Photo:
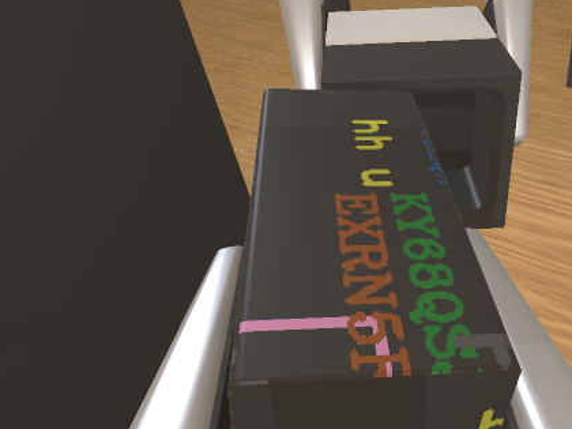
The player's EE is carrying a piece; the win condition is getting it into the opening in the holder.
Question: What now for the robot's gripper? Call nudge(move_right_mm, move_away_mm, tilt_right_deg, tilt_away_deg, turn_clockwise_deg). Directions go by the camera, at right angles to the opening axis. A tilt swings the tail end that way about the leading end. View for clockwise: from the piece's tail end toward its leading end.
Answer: nudge(17.7, 8.5, -5, -2, -7)

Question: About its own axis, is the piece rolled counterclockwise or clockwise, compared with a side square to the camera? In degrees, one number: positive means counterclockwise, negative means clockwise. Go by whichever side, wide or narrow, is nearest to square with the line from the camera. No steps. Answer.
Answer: -8.2

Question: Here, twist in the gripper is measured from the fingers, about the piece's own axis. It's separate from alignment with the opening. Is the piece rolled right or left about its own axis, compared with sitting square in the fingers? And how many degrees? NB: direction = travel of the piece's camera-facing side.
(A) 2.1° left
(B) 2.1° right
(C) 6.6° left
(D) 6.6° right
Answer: D
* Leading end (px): x=335, y=151
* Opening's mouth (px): x=420, y=161
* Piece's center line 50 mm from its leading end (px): x=361, y=385
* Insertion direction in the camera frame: [-0.03, -0.47, 0.88]
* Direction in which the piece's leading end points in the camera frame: [-0.11, -0.49, 0.86]

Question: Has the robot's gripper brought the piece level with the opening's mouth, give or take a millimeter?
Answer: No
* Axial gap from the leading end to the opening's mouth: 6.2 mm
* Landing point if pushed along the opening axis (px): x=336, y=135
